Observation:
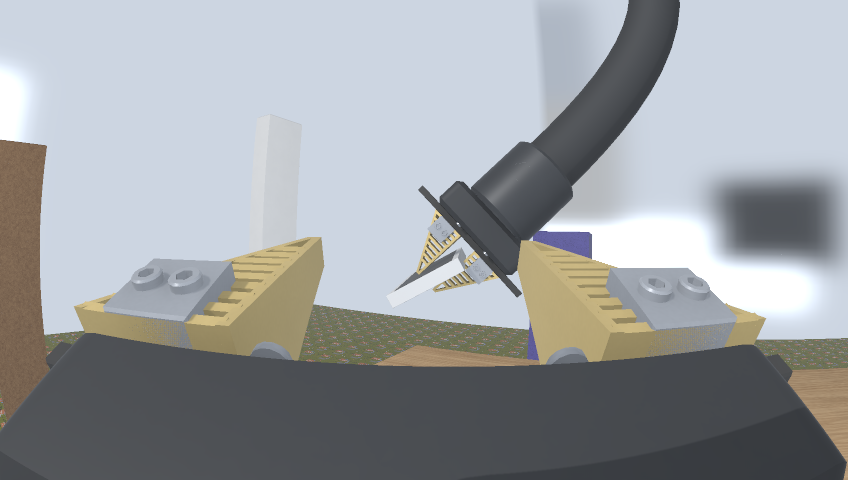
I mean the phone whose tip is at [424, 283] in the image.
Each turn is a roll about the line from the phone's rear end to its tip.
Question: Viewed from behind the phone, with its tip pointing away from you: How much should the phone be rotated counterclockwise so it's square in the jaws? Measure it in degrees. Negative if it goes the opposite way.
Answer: -14.2
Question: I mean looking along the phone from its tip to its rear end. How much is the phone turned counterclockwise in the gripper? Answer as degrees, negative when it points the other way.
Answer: -14.2
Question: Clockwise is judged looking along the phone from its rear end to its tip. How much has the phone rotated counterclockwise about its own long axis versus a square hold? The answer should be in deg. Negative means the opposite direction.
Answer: 14.2
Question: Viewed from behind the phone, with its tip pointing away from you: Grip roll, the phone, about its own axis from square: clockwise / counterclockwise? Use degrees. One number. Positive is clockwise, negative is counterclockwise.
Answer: -14.2
